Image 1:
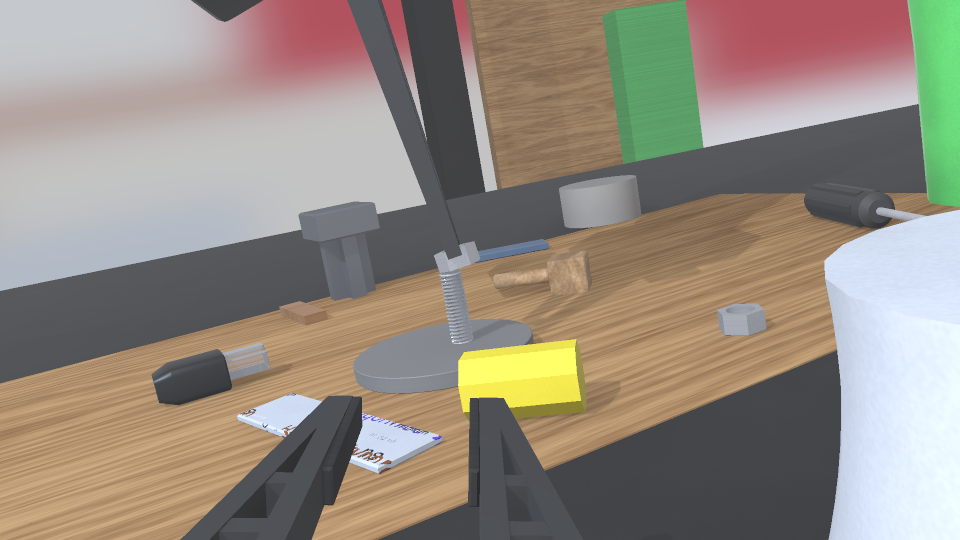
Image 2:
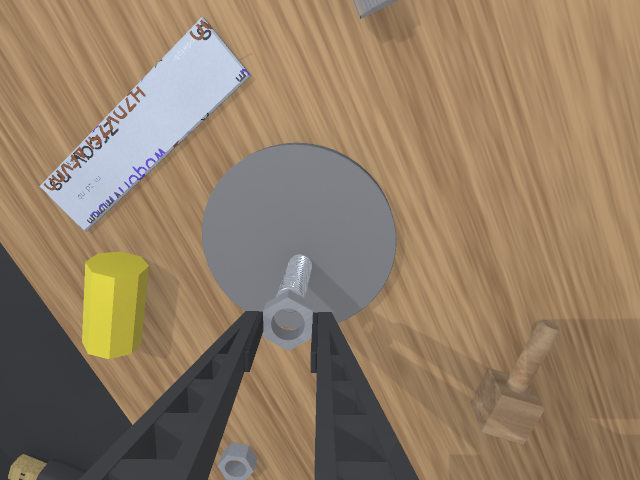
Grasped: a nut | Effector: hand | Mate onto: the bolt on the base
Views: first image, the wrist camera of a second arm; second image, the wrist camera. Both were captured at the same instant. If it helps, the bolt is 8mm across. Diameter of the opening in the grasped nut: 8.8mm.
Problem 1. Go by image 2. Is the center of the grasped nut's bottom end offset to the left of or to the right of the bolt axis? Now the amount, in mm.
right, 1.2 mm
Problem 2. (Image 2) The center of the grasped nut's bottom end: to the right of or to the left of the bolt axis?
right
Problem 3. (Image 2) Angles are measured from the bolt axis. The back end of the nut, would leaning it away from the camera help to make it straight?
Yes
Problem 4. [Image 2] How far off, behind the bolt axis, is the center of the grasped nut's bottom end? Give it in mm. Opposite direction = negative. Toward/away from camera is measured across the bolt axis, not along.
3.6
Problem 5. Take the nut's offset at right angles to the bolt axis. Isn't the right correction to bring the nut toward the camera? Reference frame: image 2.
Yes
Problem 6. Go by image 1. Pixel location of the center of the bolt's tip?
[450, 272]
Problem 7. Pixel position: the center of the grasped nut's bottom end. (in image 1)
[460, 266]
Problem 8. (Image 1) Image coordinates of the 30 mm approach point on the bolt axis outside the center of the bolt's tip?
[434, 186]
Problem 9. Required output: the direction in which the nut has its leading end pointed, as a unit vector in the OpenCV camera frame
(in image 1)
[0.33, 0.94, 0.10]
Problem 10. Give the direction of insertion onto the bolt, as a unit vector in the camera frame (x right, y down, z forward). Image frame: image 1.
[0.17, 0.97, 0.18]
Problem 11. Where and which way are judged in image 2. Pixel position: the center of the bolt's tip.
[289, 300]
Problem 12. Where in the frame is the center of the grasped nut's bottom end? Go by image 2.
[289, 315]
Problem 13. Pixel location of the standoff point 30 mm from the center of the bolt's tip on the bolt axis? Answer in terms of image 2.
[268, 367]
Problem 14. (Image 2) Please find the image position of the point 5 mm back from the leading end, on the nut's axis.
[288, 321]
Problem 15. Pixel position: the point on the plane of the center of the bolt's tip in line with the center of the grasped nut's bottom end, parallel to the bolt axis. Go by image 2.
[290, 312]
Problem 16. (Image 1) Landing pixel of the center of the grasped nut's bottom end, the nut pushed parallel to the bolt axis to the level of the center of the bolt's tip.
[461, 270]
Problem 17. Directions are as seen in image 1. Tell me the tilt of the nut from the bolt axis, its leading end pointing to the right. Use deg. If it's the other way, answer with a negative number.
9
